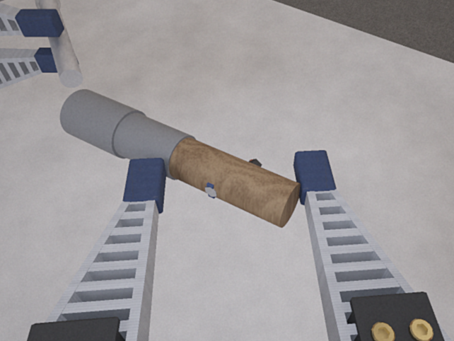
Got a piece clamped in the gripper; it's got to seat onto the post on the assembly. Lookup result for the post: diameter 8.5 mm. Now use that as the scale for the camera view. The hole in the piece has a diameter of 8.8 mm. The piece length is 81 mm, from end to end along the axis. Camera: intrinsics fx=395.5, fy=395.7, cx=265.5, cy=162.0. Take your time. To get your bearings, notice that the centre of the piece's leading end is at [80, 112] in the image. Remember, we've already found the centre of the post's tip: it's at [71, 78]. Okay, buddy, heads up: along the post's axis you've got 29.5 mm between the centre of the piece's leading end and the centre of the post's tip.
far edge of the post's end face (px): [74, 87]
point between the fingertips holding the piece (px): [230, 161]
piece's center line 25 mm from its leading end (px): [136, 137]
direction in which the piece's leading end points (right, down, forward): [-0.88, -0.36, 0.32]
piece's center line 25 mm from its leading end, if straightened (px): [95, 160]
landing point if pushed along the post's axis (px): [66, 67]

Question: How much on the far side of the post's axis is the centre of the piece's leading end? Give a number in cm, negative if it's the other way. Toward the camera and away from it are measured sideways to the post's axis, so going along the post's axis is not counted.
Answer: -0.55

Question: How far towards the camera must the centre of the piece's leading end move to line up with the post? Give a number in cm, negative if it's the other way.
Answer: -0.55

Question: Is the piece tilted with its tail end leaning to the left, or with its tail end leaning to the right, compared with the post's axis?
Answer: right

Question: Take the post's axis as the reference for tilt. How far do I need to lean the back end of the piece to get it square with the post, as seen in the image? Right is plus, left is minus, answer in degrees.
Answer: -34°
